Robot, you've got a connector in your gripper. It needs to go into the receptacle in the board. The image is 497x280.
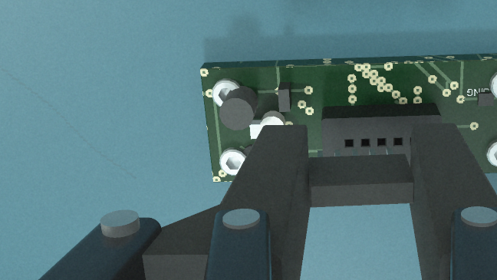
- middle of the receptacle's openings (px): (381, 142)
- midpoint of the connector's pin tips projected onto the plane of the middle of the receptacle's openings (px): (353, 138)
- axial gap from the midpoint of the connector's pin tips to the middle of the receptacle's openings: 7.6 mm
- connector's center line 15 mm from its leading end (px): (360, 182)
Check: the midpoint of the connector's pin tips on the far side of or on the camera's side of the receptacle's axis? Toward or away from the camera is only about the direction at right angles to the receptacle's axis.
camera's side
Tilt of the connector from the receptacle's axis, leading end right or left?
left
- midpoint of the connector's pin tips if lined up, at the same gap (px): (384, 155)
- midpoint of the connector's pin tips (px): (354, 151)
